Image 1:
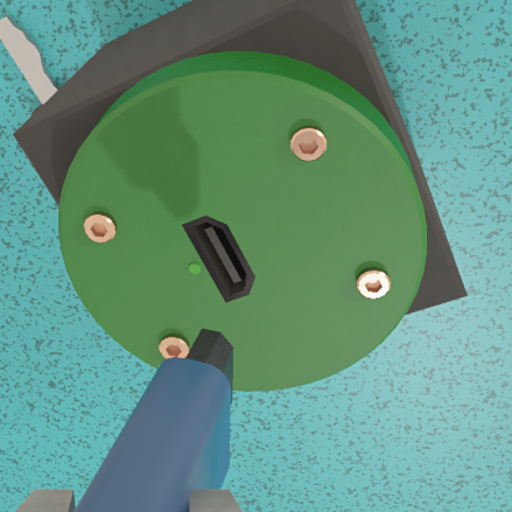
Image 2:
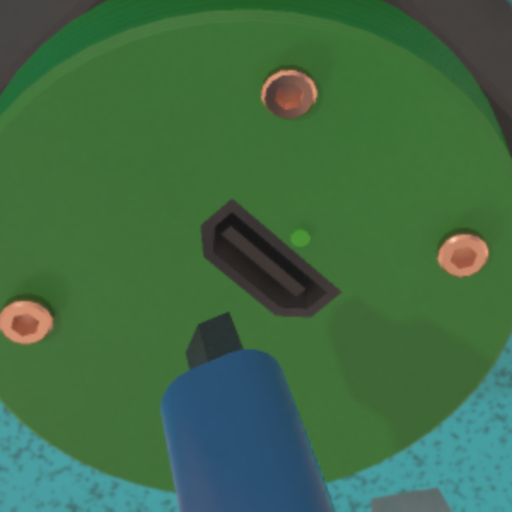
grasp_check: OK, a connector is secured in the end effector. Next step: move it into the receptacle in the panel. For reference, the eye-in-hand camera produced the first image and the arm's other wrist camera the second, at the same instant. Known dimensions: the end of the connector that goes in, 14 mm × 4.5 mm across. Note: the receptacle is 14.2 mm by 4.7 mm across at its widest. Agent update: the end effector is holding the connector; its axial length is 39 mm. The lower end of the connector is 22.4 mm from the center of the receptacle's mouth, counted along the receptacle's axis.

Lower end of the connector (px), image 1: (218, 370)
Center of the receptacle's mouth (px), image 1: (222, 257)
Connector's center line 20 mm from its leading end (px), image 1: (164, 483)
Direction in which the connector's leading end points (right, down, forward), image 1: [0.33, -0.44, 0.83]
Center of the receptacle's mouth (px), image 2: (264, 266)
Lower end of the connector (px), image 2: (229, 385)
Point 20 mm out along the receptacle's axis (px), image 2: (265, 398)
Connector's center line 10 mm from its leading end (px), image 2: (250, 461)
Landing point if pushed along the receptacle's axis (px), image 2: (234, 237)
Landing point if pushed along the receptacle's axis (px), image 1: (233, 281)
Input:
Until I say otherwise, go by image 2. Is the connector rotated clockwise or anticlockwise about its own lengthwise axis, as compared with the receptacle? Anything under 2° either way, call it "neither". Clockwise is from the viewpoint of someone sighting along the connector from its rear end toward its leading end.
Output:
Clockwise
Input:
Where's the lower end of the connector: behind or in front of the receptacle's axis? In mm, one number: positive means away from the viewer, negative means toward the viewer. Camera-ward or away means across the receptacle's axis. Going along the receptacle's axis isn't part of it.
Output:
-3.7
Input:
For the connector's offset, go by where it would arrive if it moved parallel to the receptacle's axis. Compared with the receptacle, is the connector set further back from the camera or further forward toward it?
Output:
Further forward
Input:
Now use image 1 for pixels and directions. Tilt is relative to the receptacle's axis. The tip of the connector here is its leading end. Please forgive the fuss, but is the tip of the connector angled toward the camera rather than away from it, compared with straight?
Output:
Yes
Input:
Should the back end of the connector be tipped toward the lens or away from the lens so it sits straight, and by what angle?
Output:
Toward the lens, 2.9°
